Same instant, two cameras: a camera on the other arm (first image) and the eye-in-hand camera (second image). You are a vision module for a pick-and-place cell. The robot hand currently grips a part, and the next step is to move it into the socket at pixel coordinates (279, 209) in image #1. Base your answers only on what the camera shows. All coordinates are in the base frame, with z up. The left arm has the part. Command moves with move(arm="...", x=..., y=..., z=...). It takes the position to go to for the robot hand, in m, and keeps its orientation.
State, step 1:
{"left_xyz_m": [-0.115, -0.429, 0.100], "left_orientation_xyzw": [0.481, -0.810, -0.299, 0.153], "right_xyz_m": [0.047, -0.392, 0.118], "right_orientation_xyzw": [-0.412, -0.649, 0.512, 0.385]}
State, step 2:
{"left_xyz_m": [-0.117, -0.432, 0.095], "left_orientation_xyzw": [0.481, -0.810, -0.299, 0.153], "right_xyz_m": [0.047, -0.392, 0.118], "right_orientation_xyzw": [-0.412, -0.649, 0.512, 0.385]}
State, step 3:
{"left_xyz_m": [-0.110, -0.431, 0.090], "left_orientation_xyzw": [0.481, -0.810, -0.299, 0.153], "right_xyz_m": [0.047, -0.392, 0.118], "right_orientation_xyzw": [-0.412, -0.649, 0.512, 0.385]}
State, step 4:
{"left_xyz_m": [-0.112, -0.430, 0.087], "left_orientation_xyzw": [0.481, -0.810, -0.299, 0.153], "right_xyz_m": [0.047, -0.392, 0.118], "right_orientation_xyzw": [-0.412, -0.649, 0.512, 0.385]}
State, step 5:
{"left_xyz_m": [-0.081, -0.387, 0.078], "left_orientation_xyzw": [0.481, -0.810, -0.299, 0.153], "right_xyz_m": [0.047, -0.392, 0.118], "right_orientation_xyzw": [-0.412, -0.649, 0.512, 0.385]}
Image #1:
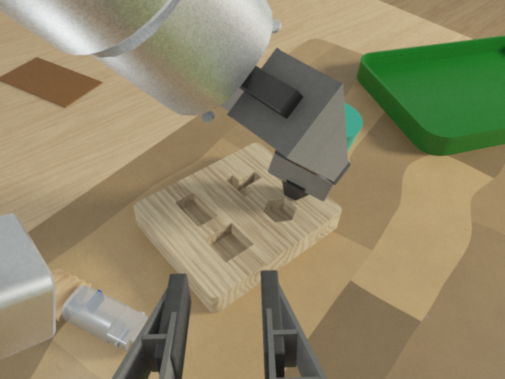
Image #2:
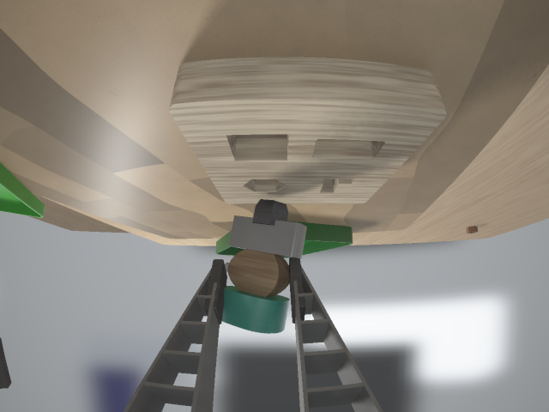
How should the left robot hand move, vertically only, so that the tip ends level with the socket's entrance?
move(arm="left", x=-0.081, y=-0.387, z=0.073)

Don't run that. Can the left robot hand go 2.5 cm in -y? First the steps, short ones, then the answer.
Now at [-0.081, -0.387, 0.078]
Move by [0.000, -0.025, 0.000]
x: -0.081 + 0.000 = -0.081
y: -0.387 - 0.025 = -0.412
z: 0.078 + 0.000 = 0.078
Answer: move(arm="left", x=-0.081, y=-0.412, z=0.078)
